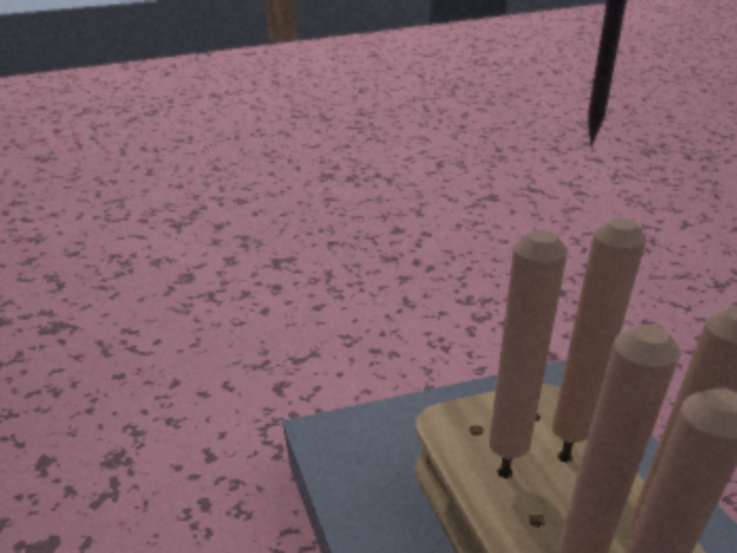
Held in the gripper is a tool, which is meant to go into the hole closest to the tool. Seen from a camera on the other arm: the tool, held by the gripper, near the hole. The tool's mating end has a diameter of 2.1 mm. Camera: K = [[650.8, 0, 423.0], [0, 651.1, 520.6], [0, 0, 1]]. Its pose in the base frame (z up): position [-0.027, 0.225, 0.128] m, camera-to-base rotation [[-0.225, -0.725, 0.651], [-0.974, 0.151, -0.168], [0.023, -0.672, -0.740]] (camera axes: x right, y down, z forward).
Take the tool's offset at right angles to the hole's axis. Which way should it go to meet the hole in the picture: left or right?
Right
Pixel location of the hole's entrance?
(537, 520)
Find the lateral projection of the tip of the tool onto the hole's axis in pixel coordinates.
(621, 147)
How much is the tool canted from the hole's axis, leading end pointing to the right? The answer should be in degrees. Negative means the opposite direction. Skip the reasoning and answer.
1
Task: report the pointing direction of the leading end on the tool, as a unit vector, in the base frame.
[0.00, -0.02, -1.00]
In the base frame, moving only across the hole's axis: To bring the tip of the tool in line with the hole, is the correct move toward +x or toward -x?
-x
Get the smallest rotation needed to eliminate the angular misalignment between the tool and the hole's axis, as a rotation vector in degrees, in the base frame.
[1, 0, 0]
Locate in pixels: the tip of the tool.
(591, 144)
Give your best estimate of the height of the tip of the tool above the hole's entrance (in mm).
68
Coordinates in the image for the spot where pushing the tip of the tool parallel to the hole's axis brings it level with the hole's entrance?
(518, 517)
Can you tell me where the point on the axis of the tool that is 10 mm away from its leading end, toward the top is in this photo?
(608, 46)
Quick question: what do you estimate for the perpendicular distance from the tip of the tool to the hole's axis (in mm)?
4
